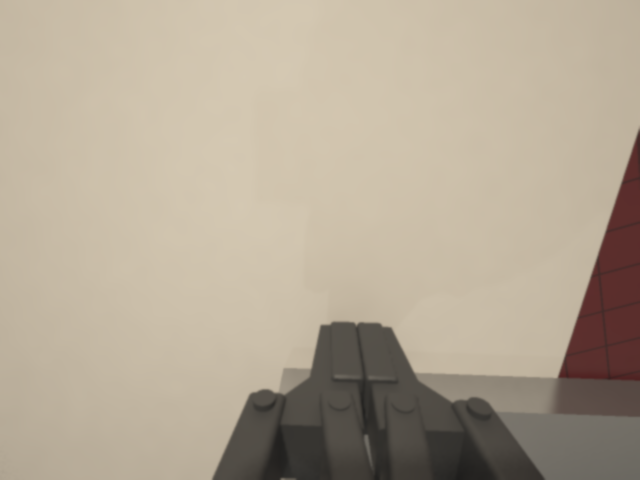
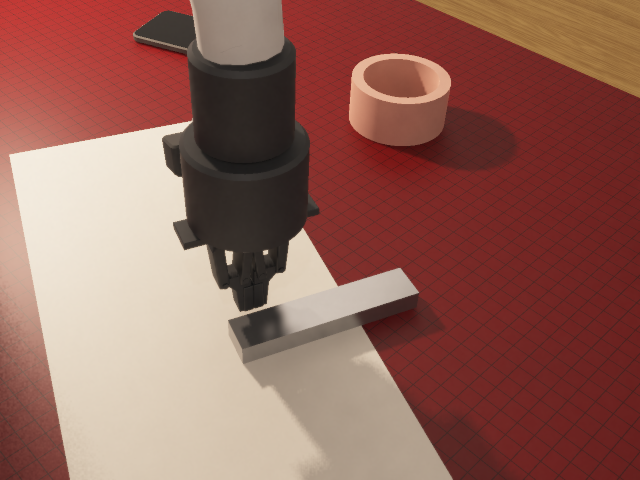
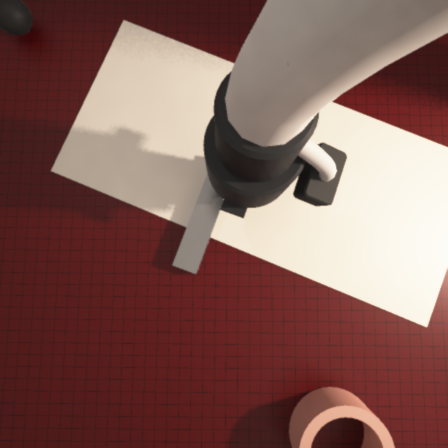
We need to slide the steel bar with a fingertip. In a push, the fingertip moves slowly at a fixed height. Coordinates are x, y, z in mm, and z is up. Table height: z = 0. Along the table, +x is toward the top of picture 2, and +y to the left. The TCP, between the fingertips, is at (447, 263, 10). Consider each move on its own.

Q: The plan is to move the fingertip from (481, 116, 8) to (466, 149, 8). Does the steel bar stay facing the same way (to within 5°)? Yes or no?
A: Yes

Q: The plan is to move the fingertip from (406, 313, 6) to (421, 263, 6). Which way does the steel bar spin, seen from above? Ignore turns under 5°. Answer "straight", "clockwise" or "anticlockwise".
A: straight

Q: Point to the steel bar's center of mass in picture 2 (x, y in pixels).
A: (325, 313)
